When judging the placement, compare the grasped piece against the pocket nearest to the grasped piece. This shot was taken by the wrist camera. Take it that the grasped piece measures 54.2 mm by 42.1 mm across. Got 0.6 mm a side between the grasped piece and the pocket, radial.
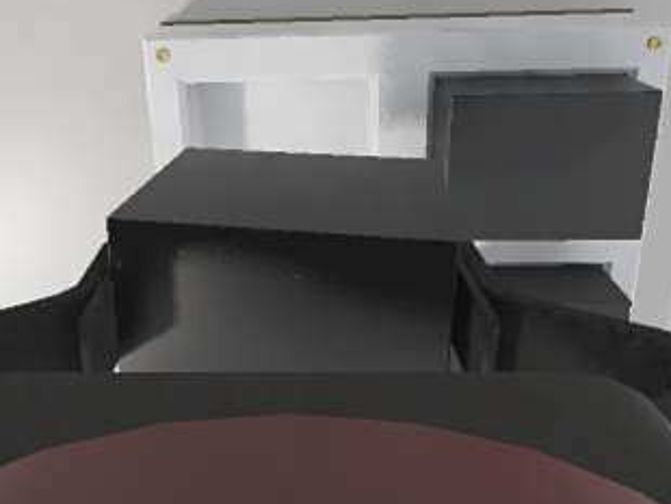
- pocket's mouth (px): (280, 152)
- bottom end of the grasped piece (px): (309, 243)
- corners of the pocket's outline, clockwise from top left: (184, 84), (372, 80), (371, 216), (195, 218)
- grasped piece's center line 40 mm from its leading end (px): (276, 347)
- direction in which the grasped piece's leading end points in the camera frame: [0.16, -0.28, 0.95]
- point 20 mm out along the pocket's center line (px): (275, 174)
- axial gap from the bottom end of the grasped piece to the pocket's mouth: 57 mm
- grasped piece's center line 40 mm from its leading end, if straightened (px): (305, 353)
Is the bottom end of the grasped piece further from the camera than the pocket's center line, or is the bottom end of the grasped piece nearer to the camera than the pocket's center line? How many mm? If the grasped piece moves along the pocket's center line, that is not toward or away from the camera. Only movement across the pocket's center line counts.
further, 2 mm
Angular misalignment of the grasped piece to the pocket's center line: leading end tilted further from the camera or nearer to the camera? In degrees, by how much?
further, 1°
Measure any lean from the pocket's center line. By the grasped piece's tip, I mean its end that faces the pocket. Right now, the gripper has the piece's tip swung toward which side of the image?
Right
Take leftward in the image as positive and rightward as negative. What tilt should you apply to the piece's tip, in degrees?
7°
